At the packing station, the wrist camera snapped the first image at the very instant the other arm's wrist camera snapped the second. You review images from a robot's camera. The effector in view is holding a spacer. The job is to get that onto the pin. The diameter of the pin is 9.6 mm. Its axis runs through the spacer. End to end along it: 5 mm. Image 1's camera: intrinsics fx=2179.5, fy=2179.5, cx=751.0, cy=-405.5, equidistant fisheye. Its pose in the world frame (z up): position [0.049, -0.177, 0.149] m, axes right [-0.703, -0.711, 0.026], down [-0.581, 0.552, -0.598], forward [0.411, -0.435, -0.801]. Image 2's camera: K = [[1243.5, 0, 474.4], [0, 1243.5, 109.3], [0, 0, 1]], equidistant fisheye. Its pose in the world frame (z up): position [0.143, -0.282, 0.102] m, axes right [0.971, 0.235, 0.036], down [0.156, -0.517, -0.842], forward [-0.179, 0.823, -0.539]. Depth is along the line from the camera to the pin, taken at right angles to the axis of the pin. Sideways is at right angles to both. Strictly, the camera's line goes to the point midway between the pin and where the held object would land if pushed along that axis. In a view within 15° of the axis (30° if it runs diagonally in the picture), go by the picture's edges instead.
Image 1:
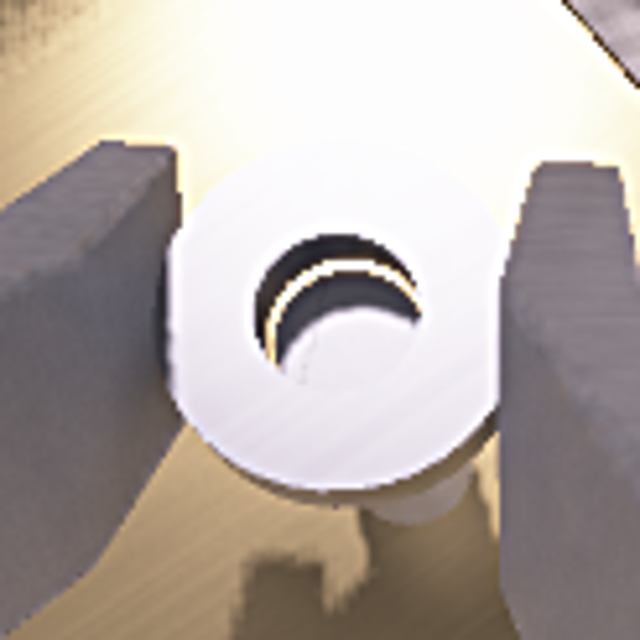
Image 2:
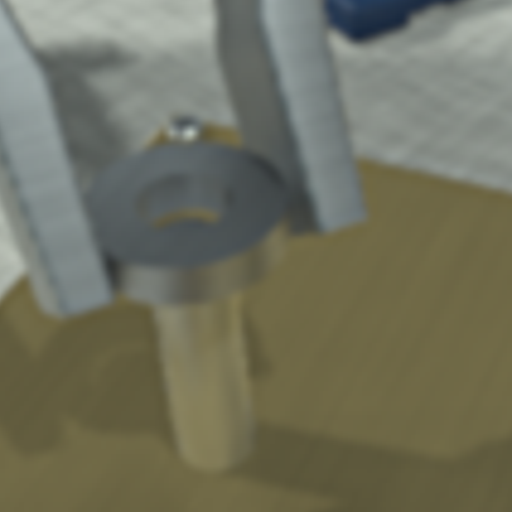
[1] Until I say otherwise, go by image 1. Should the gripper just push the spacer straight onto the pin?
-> Yes. It's lined up and straight, so slide it straight on.
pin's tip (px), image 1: [350, 341]
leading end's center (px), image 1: [347, 336]
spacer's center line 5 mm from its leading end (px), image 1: [336, 311]
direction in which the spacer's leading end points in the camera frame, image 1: [-0.03, 0.60, 0.80]
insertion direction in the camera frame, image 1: [-0.03, 0.60, 0.80]
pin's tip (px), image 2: [188, 244]
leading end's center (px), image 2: [187, 238]
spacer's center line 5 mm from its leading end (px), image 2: [183, 201]
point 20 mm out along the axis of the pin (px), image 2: [169, 85]
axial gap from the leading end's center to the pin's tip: 0.9 mm
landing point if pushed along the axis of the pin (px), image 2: [188, 245]
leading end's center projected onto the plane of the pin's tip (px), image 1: [349, 340]
